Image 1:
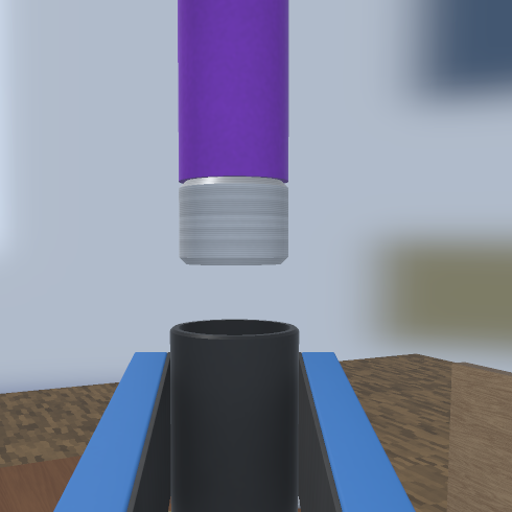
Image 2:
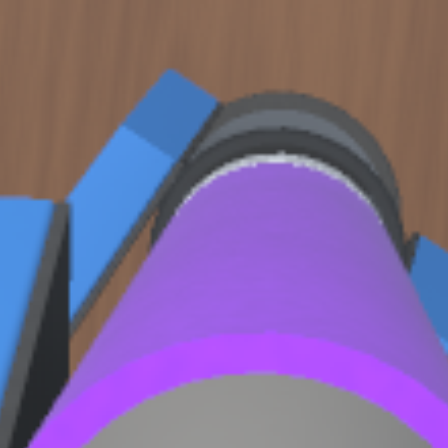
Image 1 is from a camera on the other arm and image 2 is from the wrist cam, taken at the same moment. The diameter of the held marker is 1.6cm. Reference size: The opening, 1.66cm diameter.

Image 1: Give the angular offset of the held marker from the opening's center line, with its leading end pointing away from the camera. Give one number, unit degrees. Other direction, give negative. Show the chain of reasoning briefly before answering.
If it were straight, the held marker would be seen about 88° from end-on
It's seen about 88° from end-on
Its tail end leans 88 - 88 = 0°
Answer: 0
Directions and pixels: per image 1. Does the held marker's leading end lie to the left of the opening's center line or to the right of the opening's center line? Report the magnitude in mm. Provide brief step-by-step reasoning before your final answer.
Leading end at (233, 263), opening at (234, 326)
Gap along the axis ≈ 9.3 mm
Pushed straight in, it lands at (233, 326)
Its miss has a component of 0.7 px to the left
Scale that way ≈ 6.77 px/mm
Offset = 0.7 / 6.77 = 0.1 mm
Answer: 0.1 mm left
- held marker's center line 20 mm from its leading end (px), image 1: (233, 125)
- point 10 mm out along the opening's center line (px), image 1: (234, 259)
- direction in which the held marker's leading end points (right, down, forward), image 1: [0.00, 1.00, 0.06]
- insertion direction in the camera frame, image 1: [0.00, 1.00, 0.06]
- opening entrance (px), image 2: (277, 257)
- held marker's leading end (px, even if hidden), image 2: (276, 268)
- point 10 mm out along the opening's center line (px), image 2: (277, 271)
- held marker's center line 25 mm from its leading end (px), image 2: (274, 310)
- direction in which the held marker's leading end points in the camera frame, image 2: [-0.01, 0.05, 1.00]
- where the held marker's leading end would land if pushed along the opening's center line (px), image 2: (277, 255)
